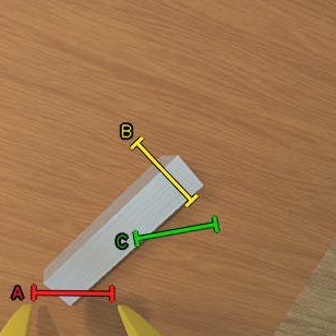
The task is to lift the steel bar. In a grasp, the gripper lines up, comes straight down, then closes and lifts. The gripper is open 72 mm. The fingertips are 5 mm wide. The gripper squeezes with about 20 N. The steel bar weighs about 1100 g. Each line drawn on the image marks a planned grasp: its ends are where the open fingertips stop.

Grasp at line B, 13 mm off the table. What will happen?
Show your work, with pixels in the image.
Open fingertips: (136, 142) and (191, 200)
Way in: clear.
The fingers overlap it by 14 mm from their tips.
Width at the pads: 33 mm
Once gripped, the pads press on it head-on.
Weight: about 1100 g
Center of mass: (115, 231), 66 mm horizontally from the middle of where it's gripped
That's more twist than the pads can resist.
Answer: It swings in the fingers, since they grip too far from its center of mass.
